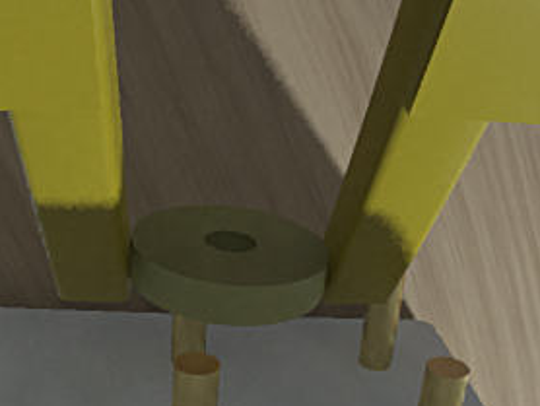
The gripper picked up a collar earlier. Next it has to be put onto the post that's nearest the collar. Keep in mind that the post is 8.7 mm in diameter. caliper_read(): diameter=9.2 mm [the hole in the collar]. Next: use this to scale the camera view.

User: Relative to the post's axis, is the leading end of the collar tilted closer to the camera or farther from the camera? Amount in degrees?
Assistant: 3° farther
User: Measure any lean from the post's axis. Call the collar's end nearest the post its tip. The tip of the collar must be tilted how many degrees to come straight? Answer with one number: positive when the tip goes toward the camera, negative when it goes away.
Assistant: +3°
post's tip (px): (196, 363)
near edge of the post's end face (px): (195, 375)
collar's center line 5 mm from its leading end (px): (229, 252)
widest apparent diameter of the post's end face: 47 px
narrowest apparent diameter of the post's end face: 23 px
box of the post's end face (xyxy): [173, 352, 220, 375]
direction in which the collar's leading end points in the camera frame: [-0.08, 0.90, 0.42]
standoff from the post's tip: 17 mm
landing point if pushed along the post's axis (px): (220, 363)
